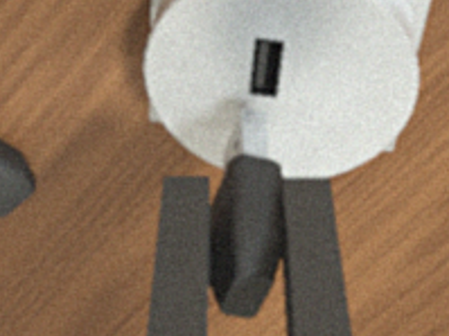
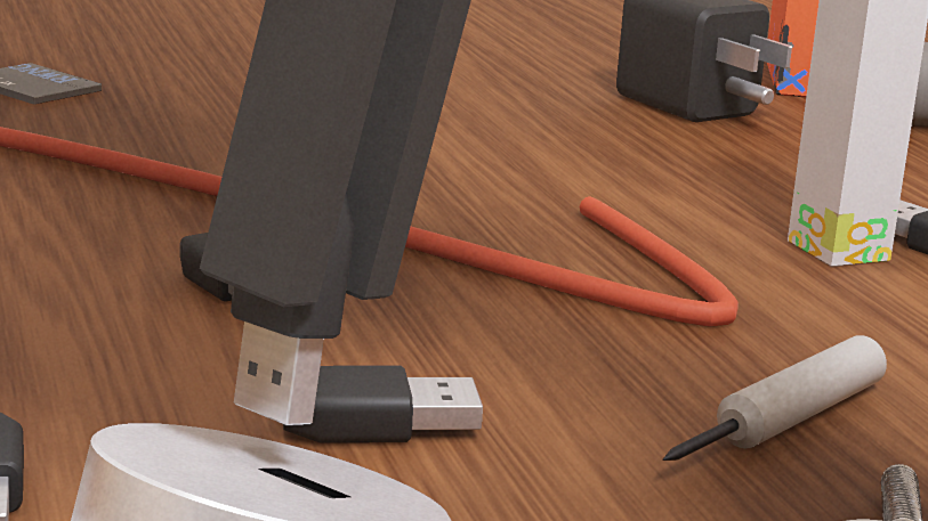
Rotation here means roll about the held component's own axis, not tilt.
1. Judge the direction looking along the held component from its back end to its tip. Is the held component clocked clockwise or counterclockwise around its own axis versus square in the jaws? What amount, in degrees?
17 degrees clockwise
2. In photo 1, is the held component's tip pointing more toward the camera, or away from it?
away
